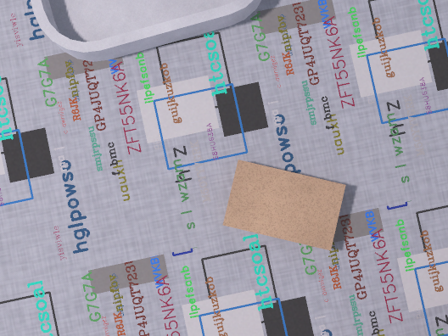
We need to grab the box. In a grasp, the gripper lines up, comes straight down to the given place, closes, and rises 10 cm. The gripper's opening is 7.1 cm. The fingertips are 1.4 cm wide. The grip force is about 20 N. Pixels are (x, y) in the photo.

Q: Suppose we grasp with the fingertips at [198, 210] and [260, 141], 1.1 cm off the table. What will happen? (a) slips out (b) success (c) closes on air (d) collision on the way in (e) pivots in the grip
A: a
